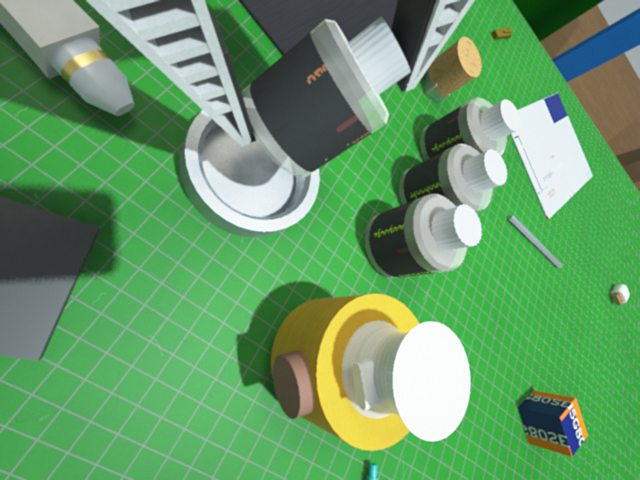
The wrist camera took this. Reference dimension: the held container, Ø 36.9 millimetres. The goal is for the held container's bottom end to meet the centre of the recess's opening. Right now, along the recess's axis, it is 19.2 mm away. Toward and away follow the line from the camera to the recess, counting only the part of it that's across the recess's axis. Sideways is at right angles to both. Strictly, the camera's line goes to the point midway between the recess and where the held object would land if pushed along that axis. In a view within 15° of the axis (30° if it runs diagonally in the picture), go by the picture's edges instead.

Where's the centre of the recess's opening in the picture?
(259, 162)
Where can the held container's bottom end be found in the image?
(274, 136)
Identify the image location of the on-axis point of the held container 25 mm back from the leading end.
(330, 94)
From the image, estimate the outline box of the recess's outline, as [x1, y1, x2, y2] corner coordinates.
[203, 112, 306, 215]
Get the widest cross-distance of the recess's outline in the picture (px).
113
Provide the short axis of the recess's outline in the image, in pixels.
93
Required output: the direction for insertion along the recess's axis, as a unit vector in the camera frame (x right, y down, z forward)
[-0.51, 0.19, 0.84]
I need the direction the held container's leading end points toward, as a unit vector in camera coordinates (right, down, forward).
[-0.81, 0.46, 0.37]
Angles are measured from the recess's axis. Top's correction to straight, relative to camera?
34.5° toward the camera.
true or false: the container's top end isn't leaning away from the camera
false
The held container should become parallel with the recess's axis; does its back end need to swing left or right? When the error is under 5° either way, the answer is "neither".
left
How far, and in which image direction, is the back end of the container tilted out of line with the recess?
9.7° to the right
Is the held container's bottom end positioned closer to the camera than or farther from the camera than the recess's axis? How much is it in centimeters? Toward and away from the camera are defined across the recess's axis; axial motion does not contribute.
0.09 cm farther
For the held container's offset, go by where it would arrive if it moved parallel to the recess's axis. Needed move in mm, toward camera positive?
0.9 mm
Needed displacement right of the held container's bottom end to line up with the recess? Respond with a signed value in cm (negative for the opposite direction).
+0.25
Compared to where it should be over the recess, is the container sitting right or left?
left
